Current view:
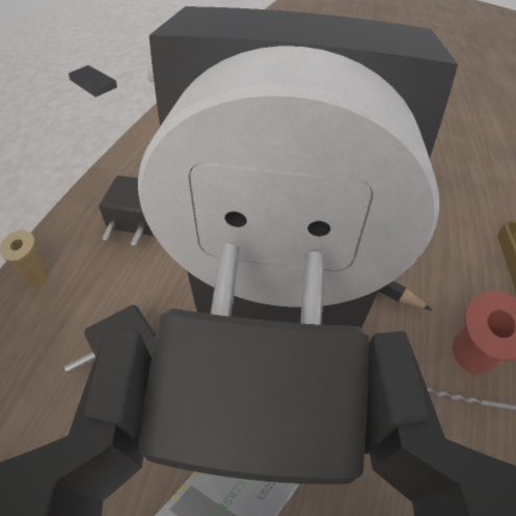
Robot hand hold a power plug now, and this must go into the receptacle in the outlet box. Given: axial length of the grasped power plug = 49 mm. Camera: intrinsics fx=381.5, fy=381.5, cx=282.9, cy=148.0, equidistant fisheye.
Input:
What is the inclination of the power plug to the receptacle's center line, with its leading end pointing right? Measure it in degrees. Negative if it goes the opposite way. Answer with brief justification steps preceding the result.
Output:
Leading end at [272, 249]
30 mm back along its center line: [259, 383]
If it were straight, that would be at [253, 374]
The difference has a component of 7.9 px right
At about 5.31 px/mm, that's 7.9 / 5.31 = 1.5 mm
Its rear end leans asin(1.5 / 30) = 3° that way, so its leading end points left
Answer: -3

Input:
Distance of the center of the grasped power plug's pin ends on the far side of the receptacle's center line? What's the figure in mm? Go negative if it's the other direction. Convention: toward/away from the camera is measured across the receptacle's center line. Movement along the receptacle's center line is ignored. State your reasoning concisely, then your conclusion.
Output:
Leading end at [272, 249], receptacle at [277, 224]
Gap along the axis ≈ 4.2 mm
Pushed straight in, it lands at [275, 235]
Its miss has a component of 11.5 px away from the camera
Scale that way ≈ 2.89 px/mm
Offset = 11.5 / 2.89 = 4.0 mm
Answer: 4.0

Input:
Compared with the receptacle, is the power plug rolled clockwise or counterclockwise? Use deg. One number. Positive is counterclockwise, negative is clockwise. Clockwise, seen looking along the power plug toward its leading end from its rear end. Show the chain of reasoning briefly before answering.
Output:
Across its leading end, its midline runs from [222, 244] to [324, 253]
Matched to the receptacle, that would run from [222, 244] to [324, 253]
So it's rolled about 0°
Answer: 0

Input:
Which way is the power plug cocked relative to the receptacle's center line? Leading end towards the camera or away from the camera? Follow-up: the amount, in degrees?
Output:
17° towards

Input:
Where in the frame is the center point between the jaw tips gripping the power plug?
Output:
[256, 363]

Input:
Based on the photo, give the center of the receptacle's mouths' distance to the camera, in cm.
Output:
8.7 cm

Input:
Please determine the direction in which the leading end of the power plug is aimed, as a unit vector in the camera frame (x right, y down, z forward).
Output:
[0.08, -0.80, 0.60]

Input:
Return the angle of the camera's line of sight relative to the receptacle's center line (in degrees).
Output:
47
